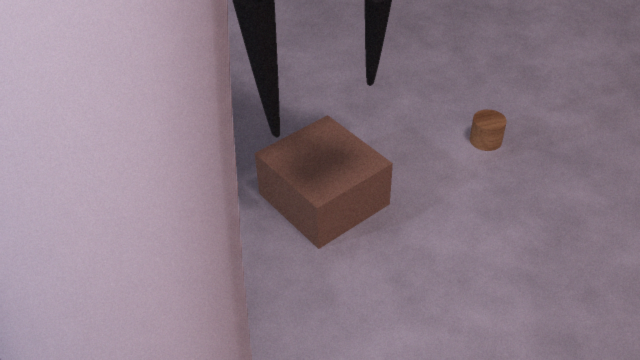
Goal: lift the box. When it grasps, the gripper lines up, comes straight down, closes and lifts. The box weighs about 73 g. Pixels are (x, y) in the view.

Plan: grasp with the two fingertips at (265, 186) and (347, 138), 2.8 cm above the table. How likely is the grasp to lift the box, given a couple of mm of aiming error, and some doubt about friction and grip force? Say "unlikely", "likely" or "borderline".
likely
